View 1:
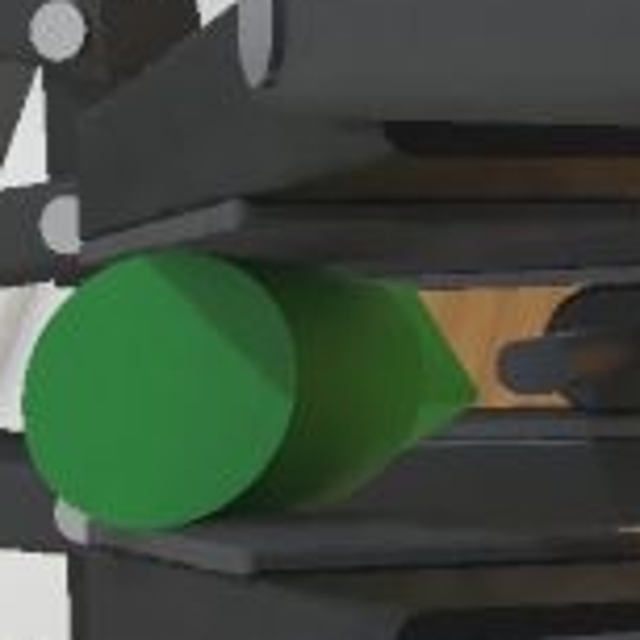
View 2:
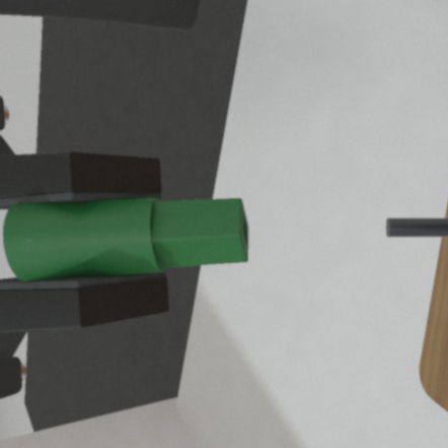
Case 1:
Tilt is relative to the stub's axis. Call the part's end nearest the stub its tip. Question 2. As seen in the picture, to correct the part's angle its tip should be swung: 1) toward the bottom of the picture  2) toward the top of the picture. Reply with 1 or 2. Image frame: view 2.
1

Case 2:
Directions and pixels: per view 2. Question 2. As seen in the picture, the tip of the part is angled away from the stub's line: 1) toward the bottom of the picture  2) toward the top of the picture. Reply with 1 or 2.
2

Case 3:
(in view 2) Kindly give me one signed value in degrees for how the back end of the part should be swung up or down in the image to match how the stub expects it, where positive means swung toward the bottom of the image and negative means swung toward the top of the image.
-3°

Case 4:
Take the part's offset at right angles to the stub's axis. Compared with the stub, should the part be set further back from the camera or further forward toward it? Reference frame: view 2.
Further back

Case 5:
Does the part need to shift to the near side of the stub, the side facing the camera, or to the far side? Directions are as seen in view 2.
far

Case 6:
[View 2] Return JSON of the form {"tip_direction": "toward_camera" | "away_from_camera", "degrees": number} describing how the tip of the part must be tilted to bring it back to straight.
{"tip_direction": "away_from_camera", "degrees": 3}

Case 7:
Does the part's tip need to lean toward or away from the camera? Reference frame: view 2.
It needs to lean away from the camera.
